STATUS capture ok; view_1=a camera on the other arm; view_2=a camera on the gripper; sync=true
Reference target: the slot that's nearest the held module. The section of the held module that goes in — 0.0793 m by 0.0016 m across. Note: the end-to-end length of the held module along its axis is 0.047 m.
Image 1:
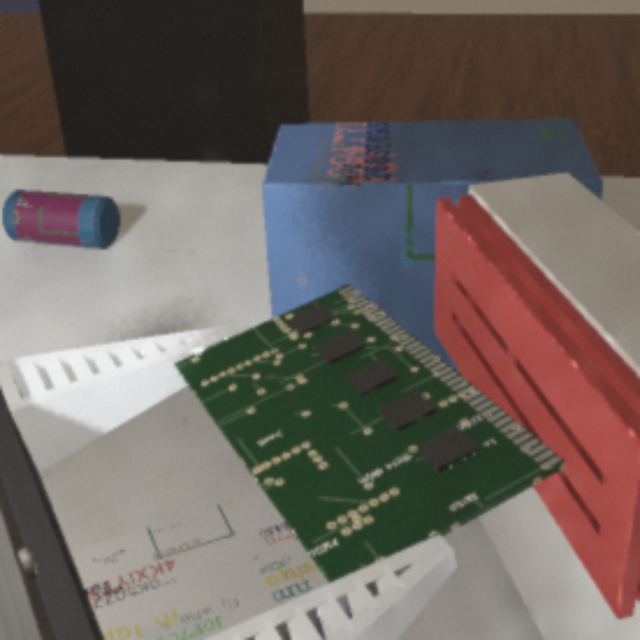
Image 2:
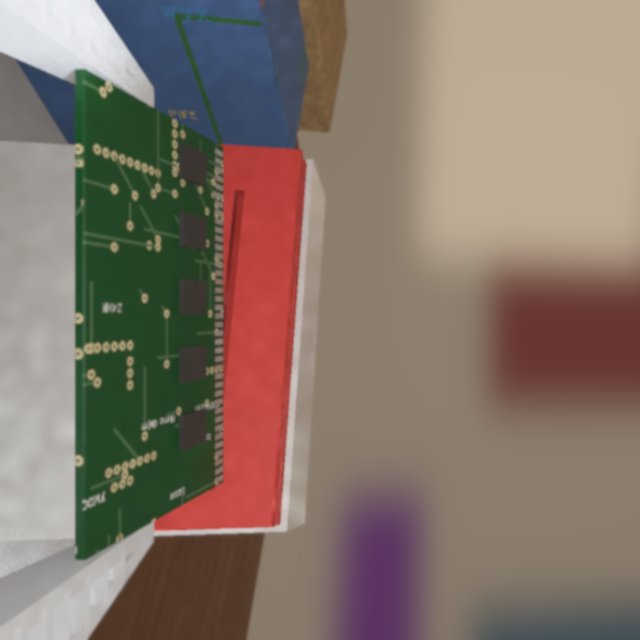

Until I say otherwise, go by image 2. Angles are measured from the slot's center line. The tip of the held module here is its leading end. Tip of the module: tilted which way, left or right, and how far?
9° to the right

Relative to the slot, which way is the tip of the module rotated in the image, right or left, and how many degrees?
Right, 9 degrees

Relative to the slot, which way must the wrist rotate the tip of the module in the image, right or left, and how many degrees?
Left, 9 degrees

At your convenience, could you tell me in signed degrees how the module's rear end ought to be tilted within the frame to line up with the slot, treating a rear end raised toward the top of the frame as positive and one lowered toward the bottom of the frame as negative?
+15°

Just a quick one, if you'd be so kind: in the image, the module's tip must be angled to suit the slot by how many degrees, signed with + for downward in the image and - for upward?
+15°

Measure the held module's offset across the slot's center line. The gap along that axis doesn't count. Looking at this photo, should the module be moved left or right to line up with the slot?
It should be moved left.
